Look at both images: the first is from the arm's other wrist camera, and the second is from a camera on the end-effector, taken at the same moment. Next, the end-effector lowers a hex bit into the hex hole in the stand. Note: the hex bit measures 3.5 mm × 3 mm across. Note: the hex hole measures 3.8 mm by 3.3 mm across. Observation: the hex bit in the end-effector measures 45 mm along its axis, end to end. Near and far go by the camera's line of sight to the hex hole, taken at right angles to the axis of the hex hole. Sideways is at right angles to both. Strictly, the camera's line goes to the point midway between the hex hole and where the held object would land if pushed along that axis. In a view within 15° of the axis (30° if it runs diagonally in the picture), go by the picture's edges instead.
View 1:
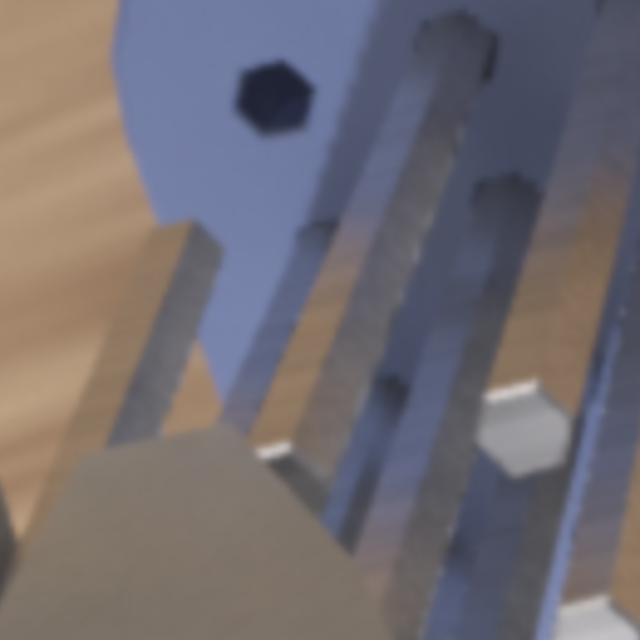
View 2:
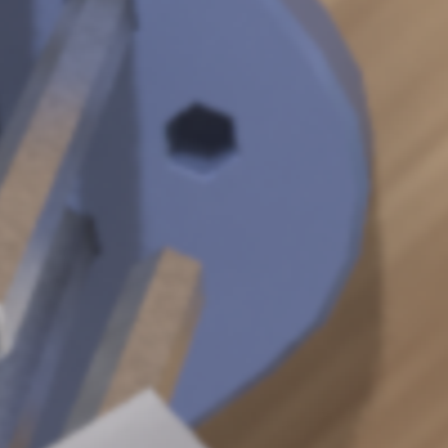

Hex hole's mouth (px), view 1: [274, 98]
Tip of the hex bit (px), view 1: [183, 255]
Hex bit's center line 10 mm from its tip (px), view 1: [141, 365]
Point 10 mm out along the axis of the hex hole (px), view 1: [227, 188]
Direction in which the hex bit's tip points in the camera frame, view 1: [0.00, -0.22, 0.98]
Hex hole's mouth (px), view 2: [200, 141]
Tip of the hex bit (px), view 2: [169, 282]
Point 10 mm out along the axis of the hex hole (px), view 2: [180, 212]
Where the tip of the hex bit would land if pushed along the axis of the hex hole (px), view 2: [205, 148]
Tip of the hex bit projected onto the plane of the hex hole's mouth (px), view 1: [271, 89]
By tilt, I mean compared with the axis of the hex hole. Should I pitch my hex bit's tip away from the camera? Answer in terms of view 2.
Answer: Yes.
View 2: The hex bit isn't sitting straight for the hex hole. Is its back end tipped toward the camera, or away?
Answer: Away
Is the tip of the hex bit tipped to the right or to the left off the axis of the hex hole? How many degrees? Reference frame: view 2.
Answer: 2.5° right
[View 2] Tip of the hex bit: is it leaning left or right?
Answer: Right.
